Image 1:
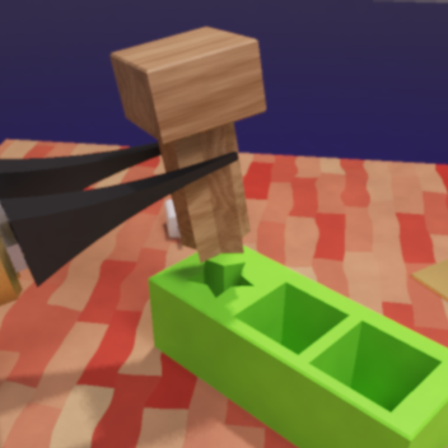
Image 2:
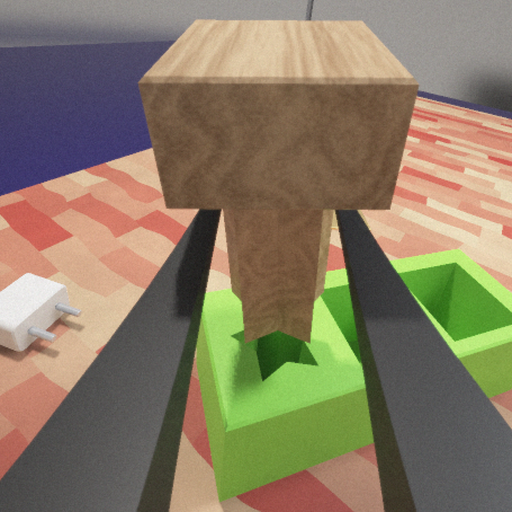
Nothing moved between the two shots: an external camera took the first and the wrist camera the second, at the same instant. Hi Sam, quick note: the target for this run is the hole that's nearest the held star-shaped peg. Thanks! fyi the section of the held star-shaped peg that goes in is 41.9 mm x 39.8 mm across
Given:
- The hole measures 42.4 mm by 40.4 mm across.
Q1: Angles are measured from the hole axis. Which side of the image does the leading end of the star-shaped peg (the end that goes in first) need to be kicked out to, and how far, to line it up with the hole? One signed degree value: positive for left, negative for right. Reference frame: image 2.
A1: 5°
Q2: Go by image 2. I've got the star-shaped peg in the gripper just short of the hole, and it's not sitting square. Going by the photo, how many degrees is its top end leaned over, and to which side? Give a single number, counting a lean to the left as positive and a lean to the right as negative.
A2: 5°
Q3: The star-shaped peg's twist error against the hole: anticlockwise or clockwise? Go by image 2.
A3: The twist error is clockwise.
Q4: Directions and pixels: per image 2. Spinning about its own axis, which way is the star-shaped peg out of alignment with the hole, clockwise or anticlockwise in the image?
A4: It's out clockwise.
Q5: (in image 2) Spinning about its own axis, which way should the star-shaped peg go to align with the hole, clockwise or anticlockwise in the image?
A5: It should go anticlockwise.
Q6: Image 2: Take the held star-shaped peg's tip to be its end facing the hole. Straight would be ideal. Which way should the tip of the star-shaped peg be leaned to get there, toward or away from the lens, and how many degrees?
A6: Toward the lens, 8°
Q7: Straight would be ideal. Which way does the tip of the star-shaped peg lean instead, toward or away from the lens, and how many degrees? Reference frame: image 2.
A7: Away from the lens, 8°
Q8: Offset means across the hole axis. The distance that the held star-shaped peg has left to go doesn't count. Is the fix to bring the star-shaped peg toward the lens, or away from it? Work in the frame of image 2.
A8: Away from the lens, 1.0 mm.
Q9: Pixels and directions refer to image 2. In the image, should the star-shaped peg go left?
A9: No
